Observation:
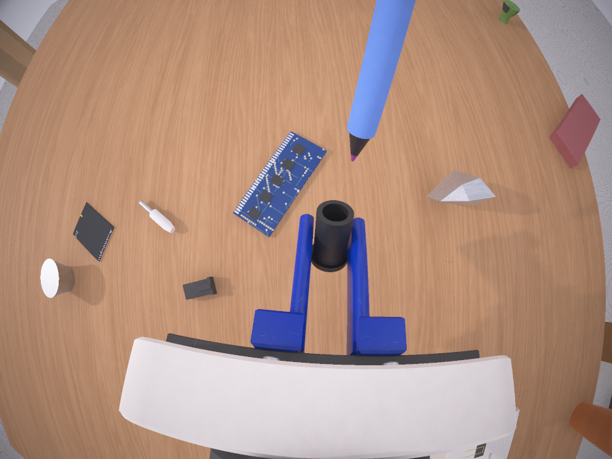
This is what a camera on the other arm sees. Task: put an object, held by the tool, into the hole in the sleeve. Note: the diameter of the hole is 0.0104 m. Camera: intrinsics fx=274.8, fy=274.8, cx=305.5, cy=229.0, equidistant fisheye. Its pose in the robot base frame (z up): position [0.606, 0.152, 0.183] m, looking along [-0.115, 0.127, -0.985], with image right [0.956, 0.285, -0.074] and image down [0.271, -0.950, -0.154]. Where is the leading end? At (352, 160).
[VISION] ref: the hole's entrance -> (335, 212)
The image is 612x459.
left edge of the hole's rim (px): (322, 210)
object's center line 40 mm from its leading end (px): (384, 46)
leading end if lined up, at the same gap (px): (342, 160)

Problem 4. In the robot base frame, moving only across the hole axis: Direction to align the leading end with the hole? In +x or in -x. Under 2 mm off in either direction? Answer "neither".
-x

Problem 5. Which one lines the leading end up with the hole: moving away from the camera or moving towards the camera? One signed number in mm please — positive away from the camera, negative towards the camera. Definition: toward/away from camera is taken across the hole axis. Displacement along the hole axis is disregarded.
-0.7

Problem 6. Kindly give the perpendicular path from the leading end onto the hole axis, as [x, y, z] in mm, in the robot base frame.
[-3.3, -1.0, 0.4]

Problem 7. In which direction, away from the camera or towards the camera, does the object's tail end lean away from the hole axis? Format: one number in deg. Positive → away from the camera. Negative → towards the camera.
-6

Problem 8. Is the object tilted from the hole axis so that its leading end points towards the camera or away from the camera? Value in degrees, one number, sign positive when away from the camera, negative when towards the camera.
6
